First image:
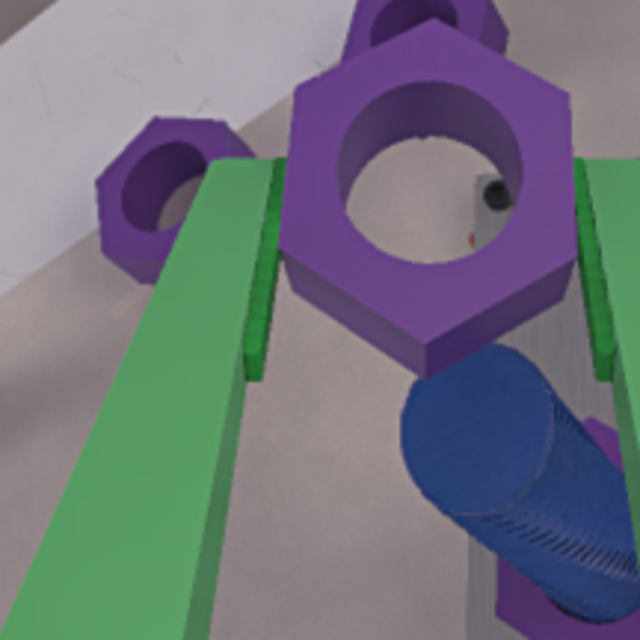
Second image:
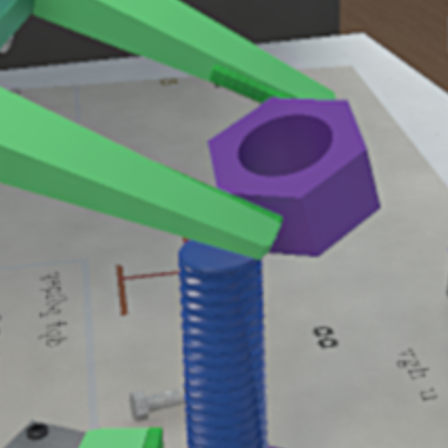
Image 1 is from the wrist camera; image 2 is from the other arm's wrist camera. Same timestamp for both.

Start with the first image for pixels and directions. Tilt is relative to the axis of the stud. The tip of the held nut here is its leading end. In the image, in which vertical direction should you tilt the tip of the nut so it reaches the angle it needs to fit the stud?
Down
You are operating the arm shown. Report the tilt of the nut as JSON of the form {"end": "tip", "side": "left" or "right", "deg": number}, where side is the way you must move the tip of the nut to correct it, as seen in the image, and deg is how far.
{"end": "tip", "side": "right", "deg": 18.8}
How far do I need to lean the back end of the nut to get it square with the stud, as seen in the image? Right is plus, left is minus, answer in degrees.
-18.8°
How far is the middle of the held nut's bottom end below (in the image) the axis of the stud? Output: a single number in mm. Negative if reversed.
-19.6
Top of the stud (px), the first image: (473, 422)
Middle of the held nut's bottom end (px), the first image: (429, 218)
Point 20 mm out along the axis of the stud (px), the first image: (418, 367)
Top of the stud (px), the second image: (220, 249)
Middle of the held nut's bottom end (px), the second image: (302, 204)
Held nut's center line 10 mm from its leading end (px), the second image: (292, 169)
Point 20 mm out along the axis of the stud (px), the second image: (216, 168)
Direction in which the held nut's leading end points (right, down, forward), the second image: [0.19, 0.80, 0.57]
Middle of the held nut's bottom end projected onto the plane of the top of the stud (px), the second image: (303, 259)
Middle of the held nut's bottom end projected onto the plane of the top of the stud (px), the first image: (463, 261)
